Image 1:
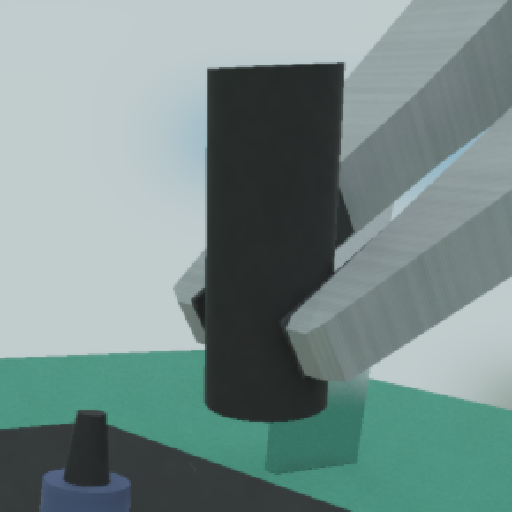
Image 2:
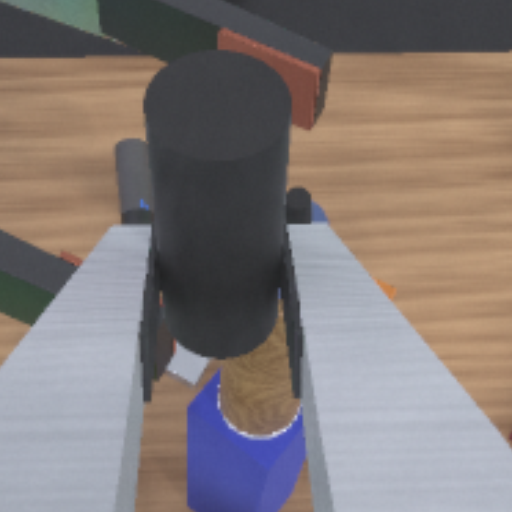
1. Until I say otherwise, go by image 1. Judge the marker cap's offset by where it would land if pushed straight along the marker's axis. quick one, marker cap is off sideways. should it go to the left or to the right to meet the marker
to the left
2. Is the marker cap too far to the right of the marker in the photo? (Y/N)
Y
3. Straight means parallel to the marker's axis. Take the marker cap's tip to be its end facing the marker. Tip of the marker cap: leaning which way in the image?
Right
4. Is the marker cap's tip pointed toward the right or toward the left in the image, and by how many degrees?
Toward the right, 5°
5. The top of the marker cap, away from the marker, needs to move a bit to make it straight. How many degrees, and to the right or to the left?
5° to the right
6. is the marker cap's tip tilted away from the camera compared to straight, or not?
yes
